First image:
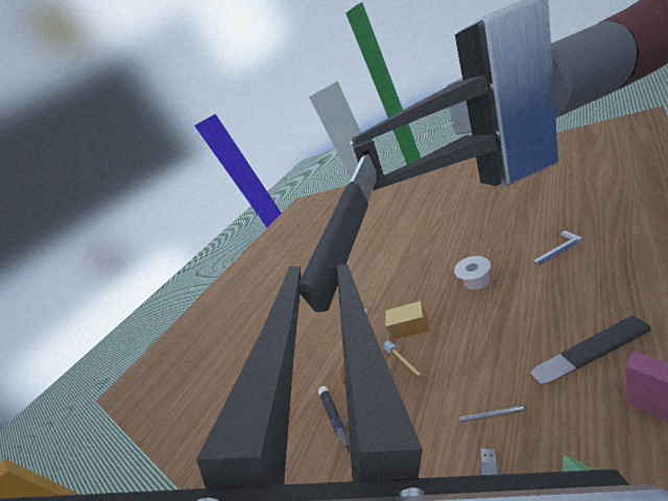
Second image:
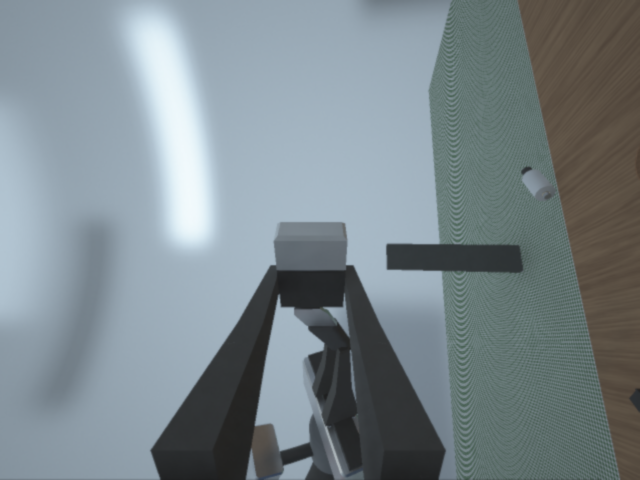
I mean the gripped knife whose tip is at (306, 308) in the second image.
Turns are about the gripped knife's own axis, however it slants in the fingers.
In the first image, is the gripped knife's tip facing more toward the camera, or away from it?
away
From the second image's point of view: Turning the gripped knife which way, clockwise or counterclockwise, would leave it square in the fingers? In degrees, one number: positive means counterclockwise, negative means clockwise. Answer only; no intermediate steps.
28
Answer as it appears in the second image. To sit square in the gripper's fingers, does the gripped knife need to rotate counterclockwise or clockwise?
counterclockwise
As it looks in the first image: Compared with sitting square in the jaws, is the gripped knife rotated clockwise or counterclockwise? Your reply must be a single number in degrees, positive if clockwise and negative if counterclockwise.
-28
